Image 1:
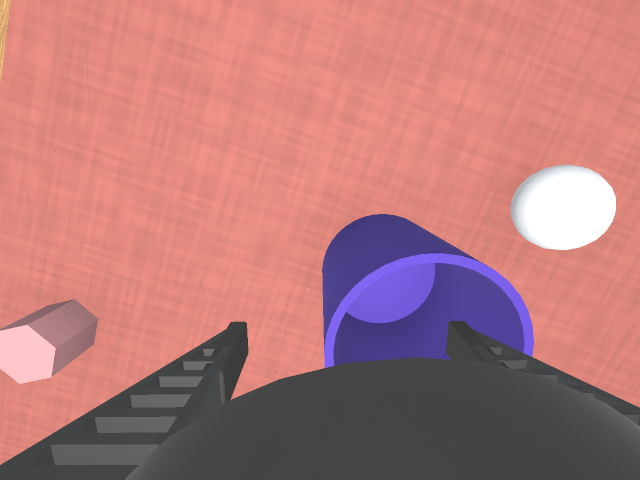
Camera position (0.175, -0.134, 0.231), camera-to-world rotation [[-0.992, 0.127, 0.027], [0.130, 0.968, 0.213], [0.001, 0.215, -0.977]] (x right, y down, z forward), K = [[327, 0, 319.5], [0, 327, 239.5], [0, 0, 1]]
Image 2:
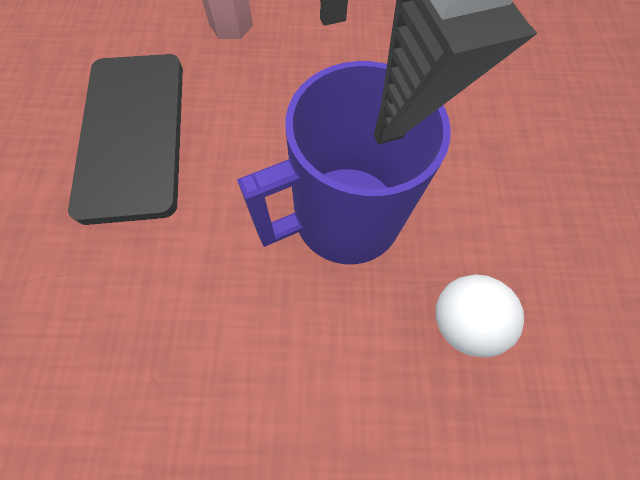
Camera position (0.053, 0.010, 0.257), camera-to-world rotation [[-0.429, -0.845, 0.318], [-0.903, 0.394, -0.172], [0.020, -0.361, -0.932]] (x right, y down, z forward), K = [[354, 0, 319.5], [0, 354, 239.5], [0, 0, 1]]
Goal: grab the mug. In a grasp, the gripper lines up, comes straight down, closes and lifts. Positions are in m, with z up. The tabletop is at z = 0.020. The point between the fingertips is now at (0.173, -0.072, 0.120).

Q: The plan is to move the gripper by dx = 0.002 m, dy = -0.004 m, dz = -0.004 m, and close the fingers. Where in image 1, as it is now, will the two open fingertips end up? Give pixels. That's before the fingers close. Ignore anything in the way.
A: (242, 323) and (436, 322)

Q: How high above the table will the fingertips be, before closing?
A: 0.096 m

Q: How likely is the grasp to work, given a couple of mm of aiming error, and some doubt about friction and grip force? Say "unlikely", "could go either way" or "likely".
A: could go either way
